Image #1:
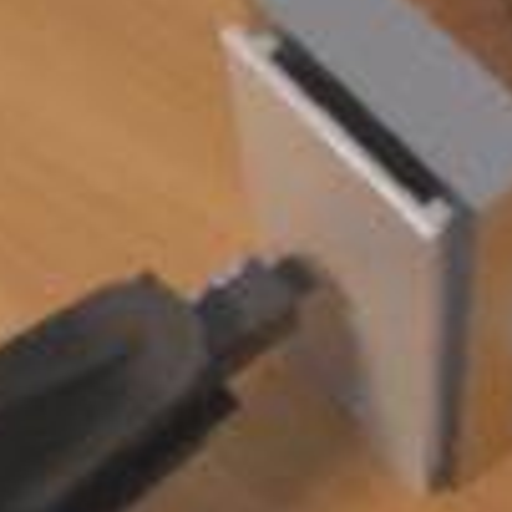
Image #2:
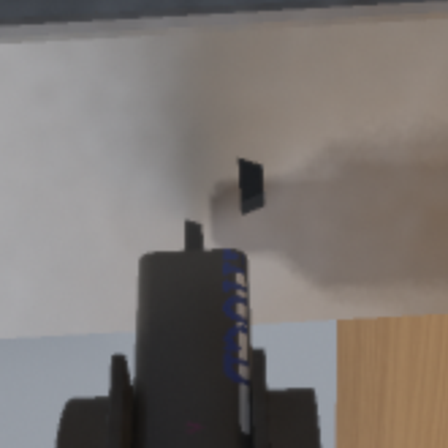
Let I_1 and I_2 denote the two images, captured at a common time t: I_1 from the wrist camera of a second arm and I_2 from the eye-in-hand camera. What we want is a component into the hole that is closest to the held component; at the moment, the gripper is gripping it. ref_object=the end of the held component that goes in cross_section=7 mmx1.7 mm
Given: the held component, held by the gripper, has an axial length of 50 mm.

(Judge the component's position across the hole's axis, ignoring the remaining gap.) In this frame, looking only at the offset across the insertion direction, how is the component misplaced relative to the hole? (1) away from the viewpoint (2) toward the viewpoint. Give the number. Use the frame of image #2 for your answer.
1
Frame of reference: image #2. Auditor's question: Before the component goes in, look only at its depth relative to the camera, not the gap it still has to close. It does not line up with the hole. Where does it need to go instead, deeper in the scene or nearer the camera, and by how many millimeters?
Nearer the camera, 4.6 mm
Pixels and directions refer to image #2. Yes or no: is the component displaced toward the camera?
No
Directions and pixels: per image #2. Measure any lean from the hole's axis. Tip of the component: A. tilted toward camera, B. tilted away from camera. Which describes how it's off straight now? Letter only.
A
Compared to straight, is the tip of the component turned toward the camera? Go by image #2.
Yes
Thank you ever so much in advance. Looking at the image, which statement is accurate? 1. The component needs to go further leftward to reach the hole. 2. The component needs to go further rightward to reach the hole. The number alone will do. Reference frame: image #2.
2
